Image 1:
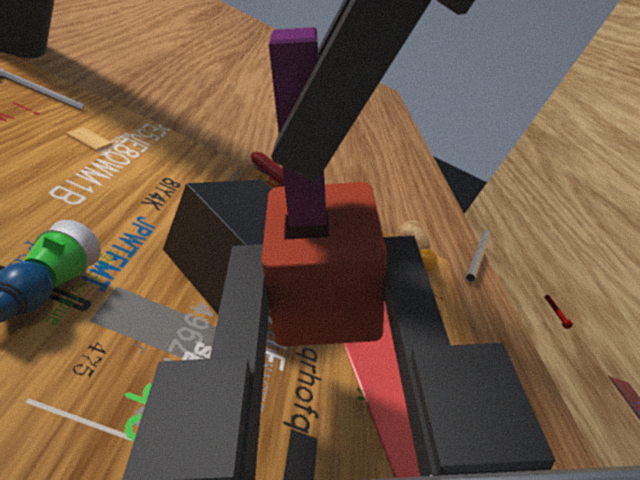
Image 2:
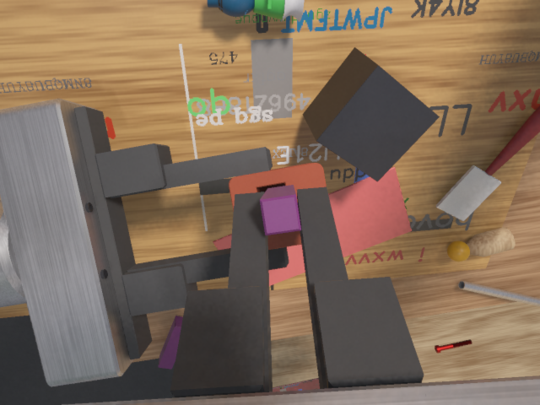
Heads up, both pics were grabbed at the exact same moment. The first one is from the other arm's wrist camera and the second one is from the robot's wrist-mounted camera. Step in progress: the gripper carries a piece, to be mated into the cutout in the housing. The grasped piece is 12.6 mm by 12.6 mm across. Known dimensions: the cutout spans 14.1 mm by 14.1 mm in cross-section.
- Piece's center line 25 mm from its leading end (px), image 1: [302, 149]
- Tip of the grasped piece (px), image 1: [308, 216]
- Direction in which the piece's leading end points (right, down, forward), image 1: [0.06, 0.79, 0.61]
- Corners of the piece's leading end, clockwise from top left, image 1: [292, 208], [324, 207], [324, 225], [291, 226]
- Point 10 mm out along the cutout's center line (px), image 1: [304, 199]
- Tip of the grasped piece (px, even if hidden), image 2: [282, 199]
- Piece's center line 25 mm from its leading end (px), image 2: [281, 204]
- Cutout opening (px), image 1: [306, 225]
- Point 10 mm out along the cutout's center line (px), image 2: [272, 201]
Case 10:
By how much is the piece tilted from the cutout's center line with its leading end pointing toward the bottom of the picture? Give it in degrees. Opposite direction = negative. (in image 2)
0
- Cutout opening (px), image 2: [272, 199]
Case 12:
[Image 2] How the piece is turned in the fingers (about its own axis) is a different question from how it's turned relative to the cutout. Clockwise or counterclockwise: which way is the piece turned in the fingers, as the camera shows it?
counterclockwise
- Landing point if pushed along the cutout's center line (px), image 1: [308, 217]
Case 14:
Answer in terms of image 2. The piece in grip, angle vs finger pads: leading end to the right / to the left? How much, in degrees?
1° right
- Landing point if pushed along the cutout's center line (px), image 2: [282, 199]
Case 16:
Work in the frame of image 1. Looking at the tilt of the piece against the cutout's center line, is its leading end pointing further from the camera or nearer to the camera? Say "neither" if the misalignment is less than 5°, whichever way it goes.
neither
